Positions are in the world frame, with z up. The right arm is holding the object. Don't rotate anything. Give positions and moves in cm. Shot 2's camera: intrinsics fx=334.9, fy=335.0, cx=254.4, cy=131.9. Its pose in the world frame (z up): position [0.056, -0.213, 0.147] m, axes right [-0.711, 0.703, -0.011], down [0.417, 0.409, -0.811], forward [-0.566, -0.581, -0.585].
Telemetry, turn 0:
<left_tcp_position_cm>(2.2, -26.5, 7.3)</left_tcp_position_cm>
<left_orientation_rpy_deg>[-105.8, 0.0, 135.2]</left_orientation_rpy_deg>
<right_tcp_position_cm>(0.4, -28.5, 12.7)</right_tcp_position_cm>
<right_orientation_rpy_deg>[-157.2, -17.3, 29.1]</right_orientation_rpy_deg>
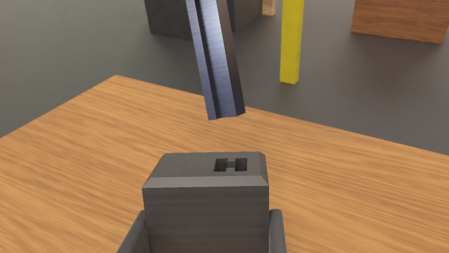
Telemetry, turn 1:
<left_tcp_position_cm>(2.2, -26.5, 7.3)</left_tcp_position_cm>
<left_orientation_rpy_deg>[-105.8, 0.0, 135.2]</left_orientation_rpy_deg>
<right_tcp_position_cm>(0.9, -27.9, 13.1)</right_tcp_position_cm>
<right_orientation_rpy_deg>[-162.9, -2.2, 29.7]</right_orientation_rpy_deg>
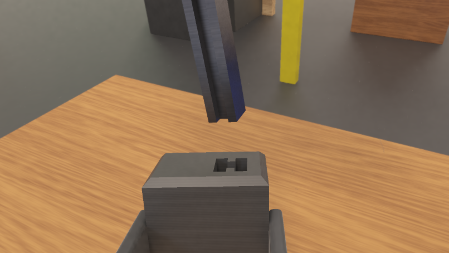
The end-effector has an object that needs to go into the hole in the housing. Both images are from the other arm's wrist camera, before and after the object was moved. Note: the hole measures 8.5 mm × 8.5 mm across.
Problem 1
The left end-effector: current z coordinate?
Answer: 7.3 cm

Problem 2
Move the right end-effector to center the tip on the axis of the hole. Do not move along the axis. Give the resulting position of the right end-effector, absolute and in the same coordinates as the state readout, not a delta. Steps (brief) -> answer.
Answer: Now at (0.9, -27.9, 13.1)
Move by (0.1, 0.2, 0.0)
x: 0.9 + 0.1 = 1.0
y: -27.9 + 0.2 = -27.7
z: 13.1 + 0.0 = 13.1
Answer: (1.0, -27.7, 13.1)

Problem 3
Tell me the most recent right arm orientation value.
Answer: [-162.9, -2.2, 29.7]

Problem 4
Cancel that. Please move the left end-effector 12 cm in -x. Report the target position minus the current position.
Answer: (-12.0, 0.0, 0.0)
